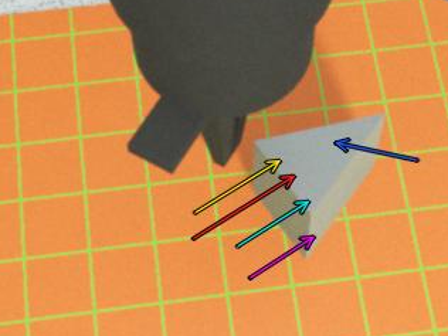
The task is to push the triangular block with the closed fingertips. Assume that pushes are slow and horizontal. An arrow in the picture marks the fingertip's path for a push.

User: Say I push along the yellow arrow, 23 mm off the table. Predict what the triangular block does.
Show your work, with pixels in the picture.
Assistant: The push goes from [195, 212] to [279, 161].
In the picture, it goes mostly right.
The center of mass is at [313, 181].
The push's line passes above the center of mass.
Pushing right, above the center of mass, turns it clockwise.
Answer: It slides, and turns clockwise by about 35° (seen from above).
